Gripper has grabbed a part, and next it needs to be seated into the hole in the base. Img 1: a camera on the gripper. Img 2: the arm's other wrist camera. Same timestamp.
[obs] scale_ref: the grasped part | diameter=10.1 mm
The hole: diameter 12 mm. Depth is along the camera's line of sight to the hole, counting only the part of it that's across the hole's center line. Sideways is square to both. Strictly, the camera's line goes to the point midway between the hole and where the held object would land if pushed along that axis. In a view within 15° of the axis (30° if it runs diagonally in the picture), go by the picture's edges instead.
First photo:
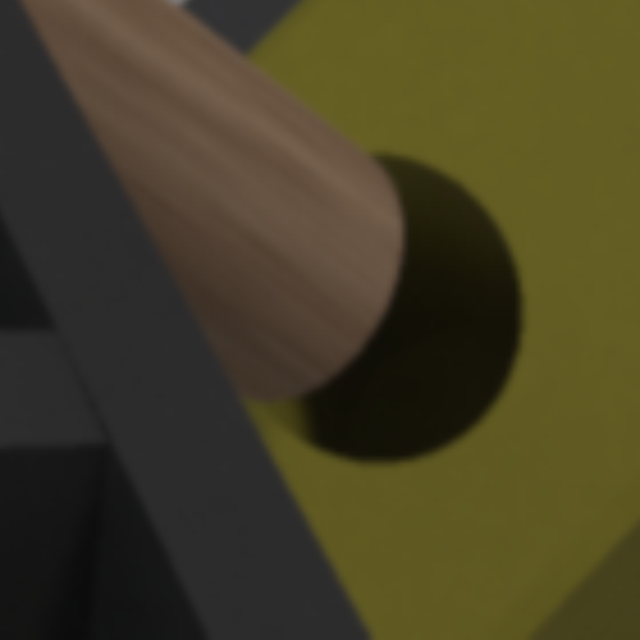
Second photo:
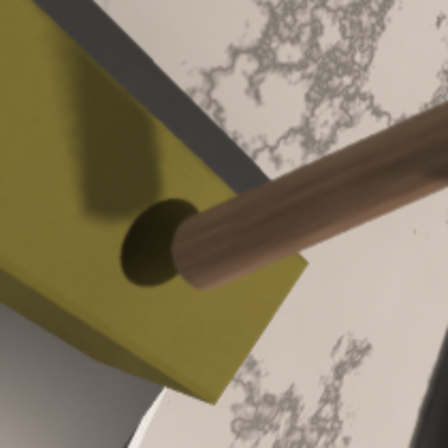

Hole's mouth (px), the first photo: (373, 304)
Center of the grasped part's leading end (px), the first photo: (294, 268)
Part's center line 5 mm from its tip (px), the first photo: (209, 204)
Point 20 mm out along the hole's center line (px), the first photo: (268, 143)
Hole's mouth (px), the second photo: (163, 242)
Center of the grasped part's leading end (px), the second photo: (204, 251)
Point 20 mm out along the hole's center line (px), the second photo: (265, 270)
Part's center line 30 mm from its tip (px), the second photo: (393, 168)
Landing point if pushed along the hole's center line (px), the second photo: (152, 237)
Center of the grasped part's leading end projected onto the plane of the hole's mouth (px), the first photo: (347, 344)

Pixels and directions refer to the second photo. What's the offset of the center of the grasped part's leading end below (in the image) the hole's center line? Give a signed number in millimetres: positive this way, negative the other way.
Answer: -0.2

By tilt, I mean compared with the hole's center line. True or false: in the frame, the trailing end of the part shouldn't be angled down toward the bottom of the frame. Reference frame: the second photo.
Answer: False

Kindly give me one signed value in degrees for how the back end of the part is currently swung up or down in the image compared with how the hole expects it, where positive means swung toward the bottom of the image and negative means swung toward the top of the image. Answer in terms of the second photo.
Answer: -30°

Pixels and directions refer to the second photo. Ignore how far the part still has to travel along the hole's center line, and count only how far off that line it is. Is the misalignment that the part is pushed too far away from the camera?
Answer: No

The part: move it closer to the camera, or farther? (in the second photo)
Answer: Farther
